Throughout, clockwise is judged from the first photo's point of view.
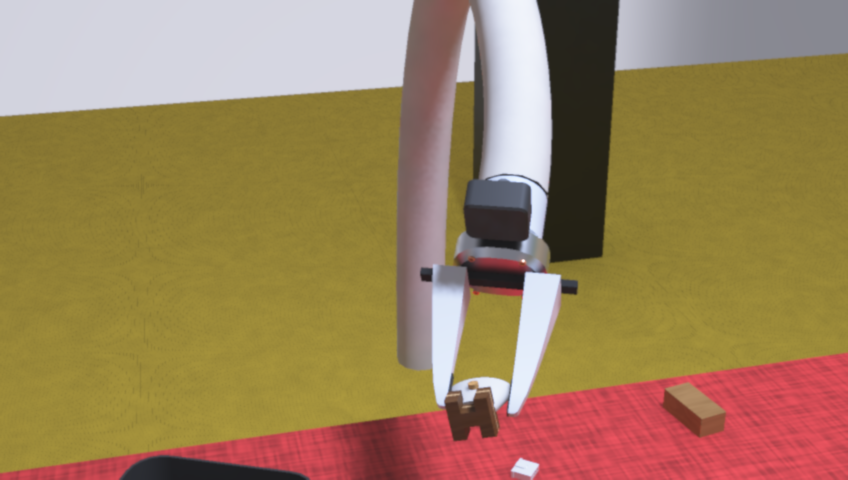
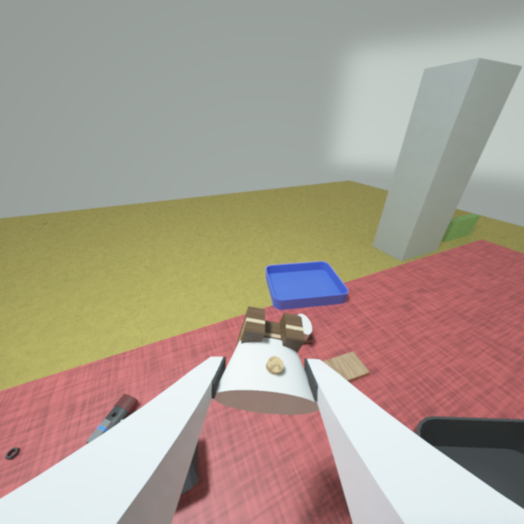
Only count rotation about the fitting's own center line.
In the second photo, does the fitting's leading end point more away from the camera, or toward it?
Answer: away
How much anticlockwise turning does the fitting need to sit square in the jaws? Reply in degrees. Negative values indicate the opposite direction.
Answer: -14
